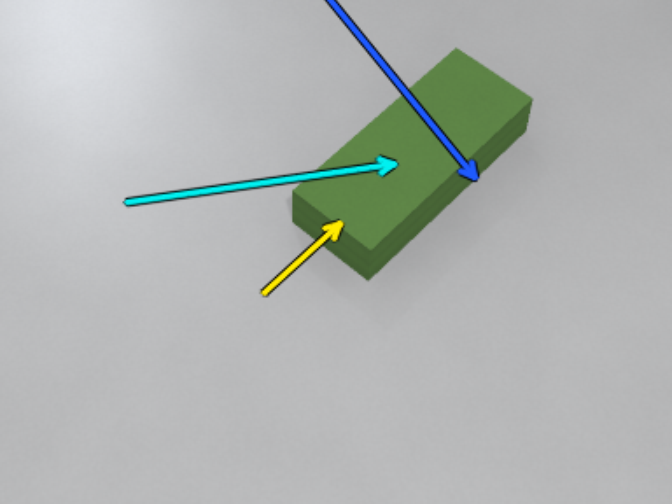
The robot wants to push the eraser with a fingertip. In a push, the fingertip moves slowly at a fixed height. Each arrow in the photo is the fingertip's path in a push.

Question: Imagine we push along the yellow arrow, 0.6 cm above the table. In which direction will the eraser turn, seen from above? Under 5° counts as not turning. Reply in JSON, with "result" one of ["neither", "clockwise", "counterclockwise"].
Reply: {"result": "neither"}
